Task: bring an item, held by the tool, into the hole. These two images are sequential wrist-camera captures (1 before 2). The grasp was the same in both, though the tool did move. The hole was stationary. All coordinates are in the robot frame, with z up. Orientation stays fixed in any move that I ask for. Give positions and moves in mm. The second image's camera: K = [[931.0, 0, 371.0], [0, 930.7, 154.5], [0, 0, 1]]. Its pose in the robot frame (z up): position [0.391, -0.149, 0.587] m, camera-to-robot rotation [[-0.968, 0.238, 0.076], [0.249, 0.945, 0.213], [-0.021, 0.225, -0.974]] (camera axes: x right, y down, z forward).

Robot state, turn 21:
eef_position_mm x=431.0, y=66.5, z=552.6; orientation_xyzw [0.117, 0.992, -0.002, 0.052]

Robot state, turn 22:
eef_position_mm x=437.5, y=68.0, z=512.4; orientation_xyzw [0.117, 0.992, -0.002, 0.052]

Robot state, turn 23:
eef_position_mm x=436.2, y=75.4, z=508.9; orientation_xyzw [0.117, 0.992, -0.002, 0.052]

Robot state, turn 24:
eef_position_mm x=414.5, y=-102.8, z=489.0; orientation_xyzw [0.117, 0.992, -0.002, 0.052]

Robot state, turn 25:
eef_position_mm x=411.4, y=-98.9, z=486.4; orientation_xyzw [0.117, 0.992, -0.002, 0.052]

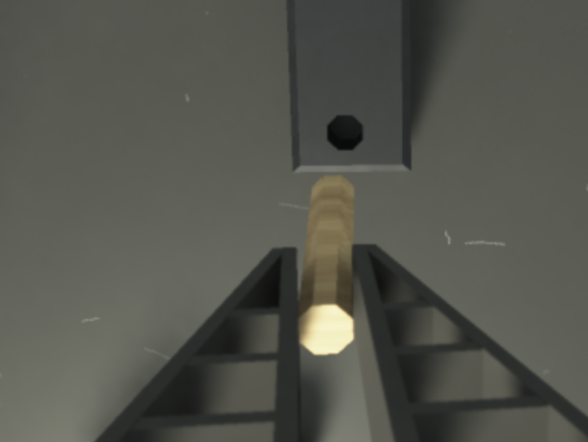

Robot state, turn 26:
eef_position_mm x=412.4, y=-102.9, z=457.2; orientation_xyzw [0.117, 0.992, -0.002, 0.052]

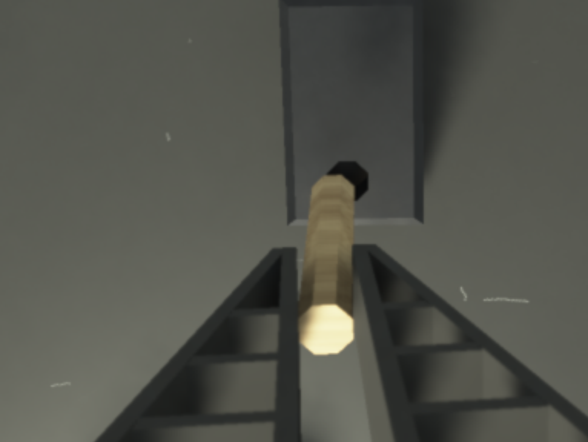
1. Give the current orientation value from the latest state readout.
[0.117, 0.992, -0.002, 0.052]

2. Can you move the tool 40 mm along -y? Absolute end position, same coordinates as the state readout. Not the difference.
x=412.4, y=-142.9, z=457.2

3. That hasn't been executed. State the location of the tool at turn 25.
x=411.4, y=-98.9, z=486.4
